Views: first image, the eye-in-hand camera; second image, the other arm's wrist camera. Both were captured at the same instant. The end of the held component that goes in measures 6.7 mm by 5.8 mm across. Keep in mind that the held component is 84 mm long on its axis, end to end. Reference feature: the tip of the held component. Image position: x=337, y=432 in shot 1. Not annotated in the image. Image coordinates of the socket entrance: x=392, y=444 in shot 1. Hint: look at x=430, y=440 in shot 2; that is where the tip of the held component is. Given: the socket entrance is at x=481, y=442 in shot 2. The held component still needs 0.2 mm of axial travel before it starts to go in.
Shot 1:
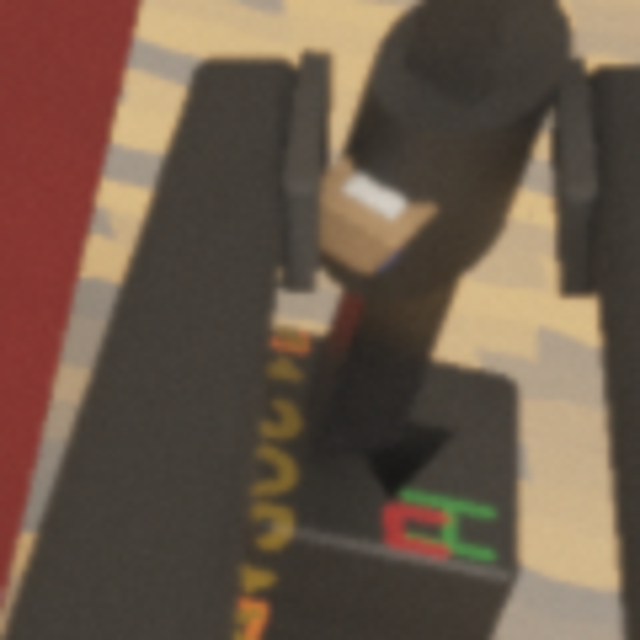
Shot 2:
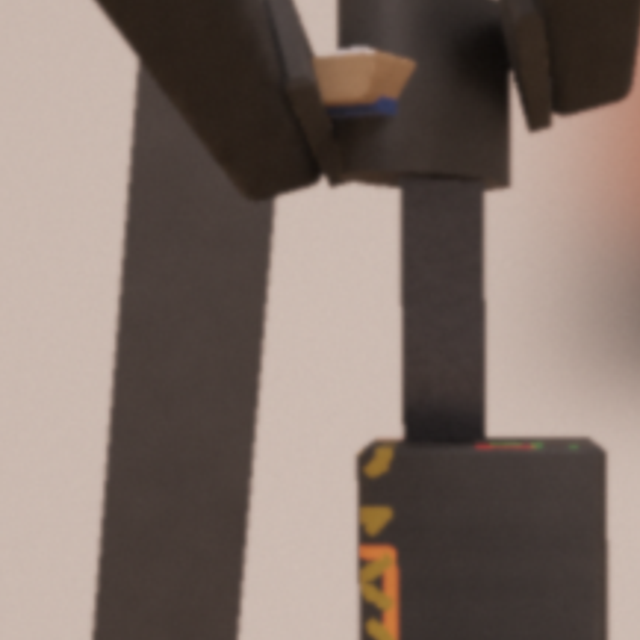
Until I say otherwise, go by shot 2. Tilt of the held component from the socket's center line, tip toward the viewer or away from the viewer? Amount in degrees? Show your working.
If it were straight, the held component would be seen about 88° from end-on
It's seen about 88° from end-on
Its rear end leans 88 - 88 = 0°
Answer: 0°
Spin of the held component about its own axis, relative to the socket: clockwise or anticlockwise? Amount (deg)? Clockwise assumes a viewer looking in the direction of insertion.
clockwise, 28°
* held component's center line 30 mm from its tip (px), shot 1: x=477, y=47
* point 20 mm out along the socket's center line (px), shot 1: x=486, y=197
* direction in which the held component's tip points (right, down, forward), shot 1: [-0.28, 0.79, 0.55]
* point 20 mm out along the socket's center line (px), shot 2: x=478, y=146
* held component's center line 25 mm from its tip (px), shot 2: x=426, y=69
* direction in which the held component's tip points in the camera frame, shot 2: [0.01, 1.00, 0.07]
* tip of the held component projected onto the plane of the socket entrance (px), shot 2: x=430, y=442
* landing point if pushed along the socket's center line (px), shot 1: x=336, y=434
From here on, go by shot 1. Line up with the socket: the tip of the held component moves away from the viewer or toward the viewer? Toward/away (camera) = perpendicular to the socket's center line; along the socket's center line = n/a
away
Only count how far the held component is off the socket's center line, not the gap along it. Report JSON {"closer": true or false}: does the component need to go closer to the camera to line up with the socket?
{"closer": false}
